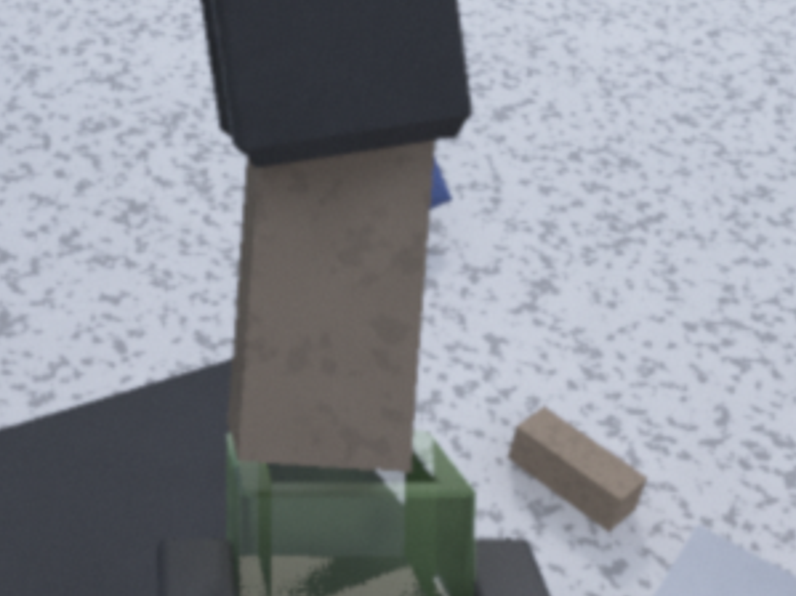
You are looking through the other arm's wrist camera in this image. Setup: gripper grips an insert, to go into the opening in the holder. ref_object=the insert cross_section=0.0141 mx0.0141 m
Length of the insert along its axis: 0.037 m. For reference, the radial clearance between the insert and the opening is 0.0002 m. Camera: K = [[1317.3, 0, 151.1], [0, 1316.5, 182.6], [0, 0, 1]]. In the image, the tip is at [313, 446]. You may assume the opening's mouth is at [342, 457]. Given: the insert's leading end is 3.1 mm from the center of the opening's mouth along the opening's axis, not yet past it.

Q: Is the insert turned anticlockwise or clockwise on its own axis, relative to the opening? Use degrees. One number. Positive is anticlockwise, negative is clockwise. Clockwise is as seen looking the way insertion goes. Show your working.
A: Across its tip, its midline runs from [232, 441] to [394, 451]
Matched to the opening, that would run from [232, 441] to [394, 451]
So it's rolled about 0°
Final answer: 0
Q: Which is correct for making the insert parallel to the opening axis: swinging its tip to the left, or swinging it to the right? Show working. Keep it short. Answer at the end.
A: Tip at [313, 446]
20 mm back along its center line: [330, 217]
If it were straight, that would be at [315, 217]
The difference has a component of 14.0 px to the right
At about 11.71 px/mm, that's 14.0 / 11.71 = 1.2 mm
Its tail end leans asin(1.2 / 20) = 3° that way, so its tip points to the left
Final answer: right
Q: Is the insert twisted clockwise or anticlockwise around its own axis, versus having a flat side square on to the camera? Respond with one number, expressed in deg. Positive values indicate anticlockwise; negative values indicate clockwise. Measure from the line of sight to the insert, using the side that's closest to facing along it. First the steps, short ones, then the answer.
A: Across its tip, its midline runs from [232, 441] to [394, 451]
Square to the camera, that would run from [232, 438] to [395, 454]
So it's rolled about 8° anticlockwise
Final answer: 8
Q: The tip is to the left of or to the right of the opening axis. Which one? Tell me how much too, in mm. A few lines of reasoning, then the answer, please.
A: Tip at [313, 446], opening at [342, 457]
Gap along the axis ≈ 3.1 mm
Pushed straight in, it lands at [313, 481]
Its miss has a component of 29.2 px to the left
Scale that way ≈ 11.23 px/mm
Offset = 29.2 / 11.23 = 2.6 mm
Final answer: left, 2.6 mm
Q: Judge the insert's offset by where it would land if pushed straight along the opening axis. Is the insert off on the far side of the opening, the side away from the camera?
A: No
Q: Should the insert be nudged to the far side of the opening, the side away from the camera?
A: Yes
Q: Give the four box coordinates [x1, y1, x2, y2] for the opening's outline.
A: [258, 436, 437, 481]
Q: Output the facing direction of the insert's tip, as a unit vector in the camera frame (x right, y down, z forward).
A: [-0.07, 1.00, 0.03]
